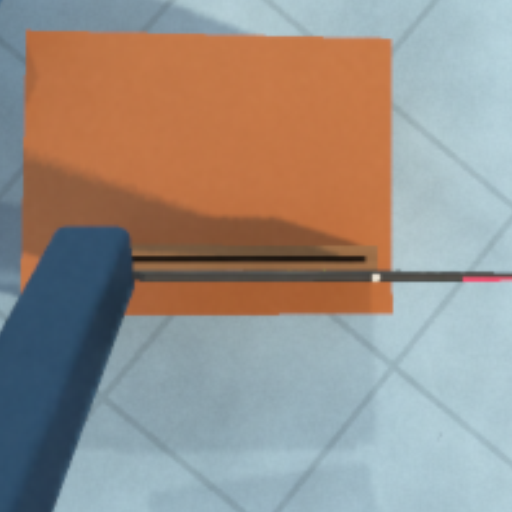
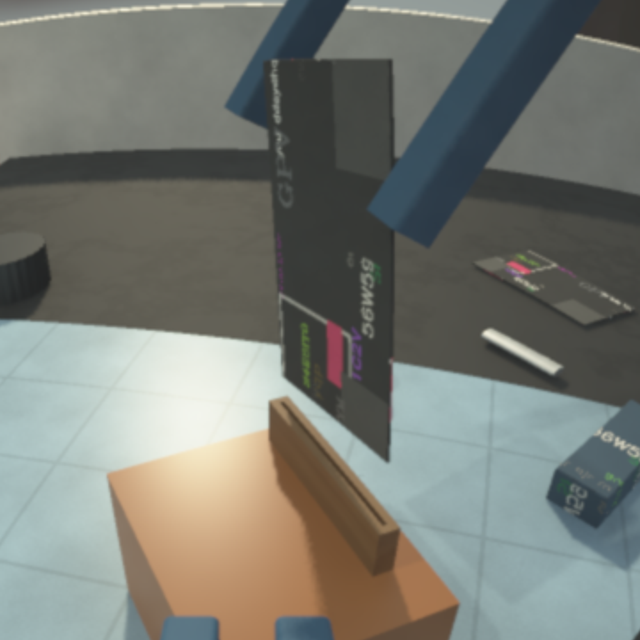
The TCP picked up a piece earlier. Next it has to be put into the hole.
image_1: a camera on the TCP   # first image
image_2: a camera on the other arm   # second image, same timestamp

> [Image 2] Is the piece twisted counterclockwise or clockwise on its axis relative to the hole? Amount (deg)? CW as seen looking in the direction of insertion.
0 degrees
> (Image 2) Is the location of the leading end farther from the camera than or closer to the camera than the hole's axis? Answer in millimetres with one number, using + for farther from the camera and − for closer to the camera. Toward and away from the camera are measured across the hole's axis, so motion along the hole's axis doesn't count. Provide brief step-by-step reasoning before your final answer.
Leading end at (330, 415), hole at (328, 457)
Gap along the axis ≈ 8.7 mm
Pushed straight in, it lands at (328, 442)
Its miss has a component of 14.3 px farther from the camera
Scale that way ≈ 2.38 px/mm
Offset = 14.3 / 2.38 = 6.0 mm
So: +6.0
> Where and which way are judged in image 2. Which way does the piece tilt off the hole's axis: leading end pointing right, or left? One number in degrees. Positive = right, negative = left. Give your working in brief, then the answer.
Leading end at (330, 415)
50 mm back along its center line: (325, 217)
If it were straight, that would be at (341, 226)
The difference has a component of 16.4 px left
At about 4.65 px/mm, that's 16.4 / 4.65 = 3.5 mm
Its tail end leans asin(3.5 / 50) = 4° that way, so its leading end points right
So: +4
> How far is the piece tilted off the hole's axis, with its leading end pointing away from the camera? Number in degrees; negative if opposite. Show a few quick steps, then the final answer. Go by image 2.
Leading end at (330, 415)
50 mm back along its center line: (325, 217)
If it were straight, that would be at (341, 226)
The difference has a component of 10.0 px farther from the camera
At about 1.53 px/mm, that's 10.0 / 1.53 = 6.5 mm
Its tail end leans asin(6.5 / 50) = 7° that way, so its leading end points closer to the camera
So: -7
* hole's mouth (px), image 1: (233, 259)
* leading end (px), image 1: (260, 273)
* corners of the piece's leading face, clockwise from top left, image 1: (127, 270), (386, 270), (386, 275), (127, 275)
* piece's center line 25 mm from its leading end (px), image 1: (283, 273)
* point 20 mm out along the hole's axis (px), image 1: (232, 257)
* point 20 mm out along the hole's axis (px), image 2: (333, 390)
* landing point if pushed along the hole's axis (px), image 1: (260, 273)
